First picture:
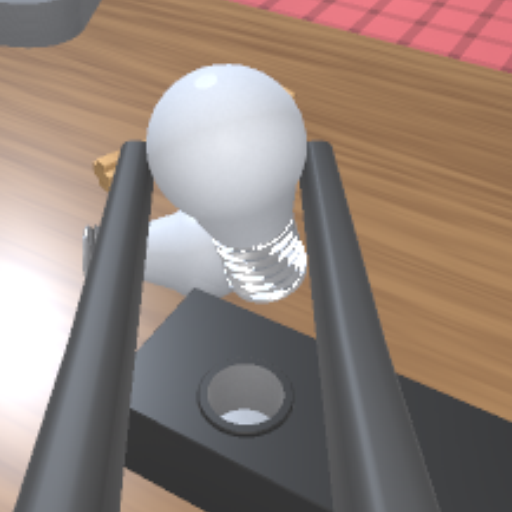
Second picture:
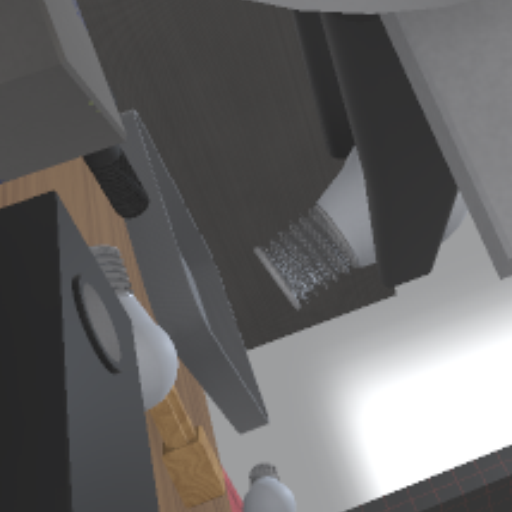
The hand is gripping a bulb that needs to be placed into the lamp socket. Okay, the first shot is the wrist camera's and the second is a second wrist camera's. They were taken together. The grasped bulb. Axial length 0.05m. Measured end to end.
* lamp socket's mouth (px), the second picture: [102, 322]
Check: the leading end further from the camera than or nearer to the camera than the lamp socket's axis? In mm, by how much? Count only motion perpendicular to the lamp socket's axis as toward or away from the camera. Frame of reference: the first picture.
further, 0.5 mm
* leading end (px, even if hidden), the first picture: [268, 273]
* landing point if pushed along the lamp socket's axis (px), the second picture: [108, 341]
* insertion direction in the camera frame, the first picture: [0.00, 0.80, 0.60]
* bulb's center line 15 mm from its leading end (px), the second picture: [331, 240]
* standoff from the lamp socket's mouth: 37.4 mm
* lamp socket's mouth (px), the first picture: [245, 393]
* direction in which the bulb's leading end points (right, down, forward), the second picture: [-0.81, 0.58, -0.09]
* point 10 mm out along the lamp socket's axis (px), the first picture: [246, 364]
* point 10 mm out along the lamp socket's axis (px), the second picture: [147, 306]
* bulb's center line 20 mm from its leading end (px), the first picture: [246, 205]
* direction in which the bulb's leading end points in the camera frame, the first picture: [0.24, 0.73, 0.64]
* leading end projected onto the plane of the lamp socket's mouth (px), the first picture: [263, 392]
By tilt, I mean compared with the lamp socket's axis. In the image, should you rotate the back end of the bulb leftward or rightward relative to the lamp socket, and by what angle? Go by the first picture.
Rightward, 14°
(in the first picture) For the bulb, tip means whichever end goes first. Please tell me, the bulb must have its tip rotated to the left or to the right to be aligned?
To the left.
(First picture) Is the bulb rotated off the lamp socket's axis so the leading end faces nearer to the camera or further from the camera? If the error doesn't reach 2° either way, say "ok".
further
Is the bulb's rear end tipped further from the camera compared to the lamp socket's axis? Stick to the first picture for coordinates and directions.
no
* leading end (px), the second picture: [274, 280]
